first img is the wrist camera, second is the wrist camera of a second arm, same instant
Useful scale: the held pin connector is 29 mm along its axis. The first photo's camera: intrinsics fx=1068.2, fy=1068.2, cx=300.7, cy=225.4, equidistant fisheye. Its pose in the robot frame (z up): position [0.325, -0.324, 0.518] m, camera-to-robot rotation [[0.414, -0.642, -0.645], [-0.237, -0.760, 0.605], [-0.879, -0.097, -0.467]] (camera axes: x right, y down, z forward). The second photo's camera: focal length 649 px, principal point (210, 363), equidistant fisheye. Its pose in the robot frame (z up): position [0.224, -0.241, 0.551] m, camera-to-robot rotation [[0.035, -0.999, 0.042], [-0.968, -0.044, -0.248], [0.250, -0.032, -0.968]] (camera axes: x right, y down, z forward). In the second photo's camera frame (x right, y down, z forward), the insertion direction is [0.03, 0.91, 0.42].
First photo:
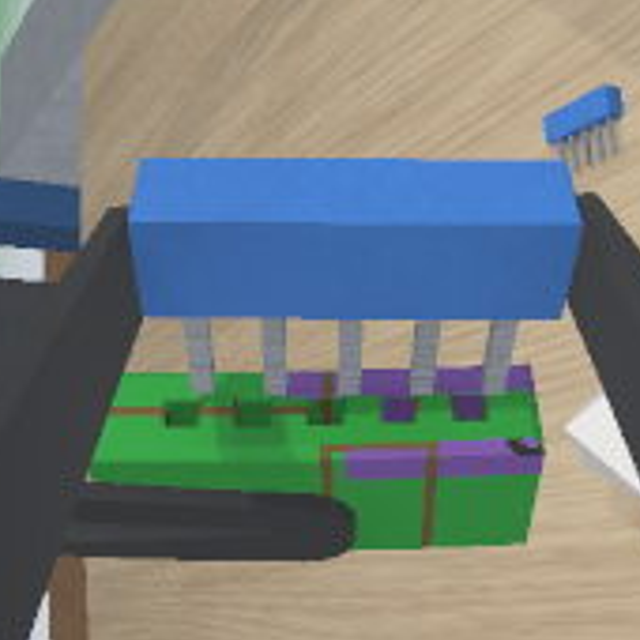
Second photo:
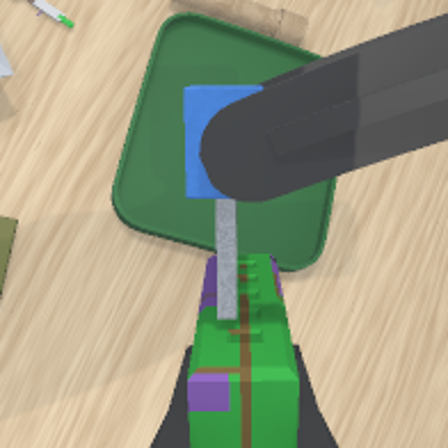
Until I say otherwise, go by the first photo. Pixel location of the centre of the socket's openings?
(325, 409)
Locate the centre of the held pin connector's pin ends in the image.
(348, 387)
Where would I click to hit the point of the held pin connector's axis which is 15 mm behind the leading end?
(352, 293)
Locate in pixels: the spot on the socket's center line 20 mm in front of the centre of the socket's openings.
(318, 280)
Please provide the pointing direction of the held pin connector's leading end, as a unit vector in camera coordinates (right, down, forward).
[0.01, 0.74, 0.68]
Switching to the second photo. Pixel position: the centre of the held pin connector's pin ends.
(228, 283)
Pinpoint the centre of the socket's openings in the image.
(244, 294)
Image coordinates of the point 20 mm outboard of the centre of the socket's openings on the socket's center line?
(241, 160)
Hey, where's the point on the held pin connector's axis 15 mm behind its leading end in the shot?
(227, 185)
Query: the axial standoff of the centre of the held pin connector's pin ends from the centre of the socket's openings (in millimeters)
1.0
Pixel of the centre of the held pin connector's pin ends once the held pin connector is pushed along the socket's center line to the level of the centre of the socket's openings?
(229, 289)
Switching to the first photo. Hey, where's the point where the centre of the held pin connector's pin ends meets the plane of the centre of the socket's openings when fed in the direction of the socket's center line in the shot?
(348, 392)
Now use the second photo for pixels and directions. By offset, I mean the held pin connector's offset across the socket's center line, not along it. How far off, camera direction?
2.6 mm too far from the camera.
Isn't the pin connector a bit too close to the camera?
No
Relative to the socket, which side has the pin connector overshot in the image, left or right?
Left
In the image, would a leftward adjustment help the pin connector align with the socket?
No
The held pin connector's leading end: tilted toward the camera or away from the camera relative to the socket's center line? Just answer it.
Toward
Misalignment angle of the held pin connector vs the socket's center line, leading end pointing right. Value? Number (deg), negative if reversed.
-1
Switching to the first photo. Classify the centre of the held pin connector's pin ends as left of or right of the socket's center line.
Right
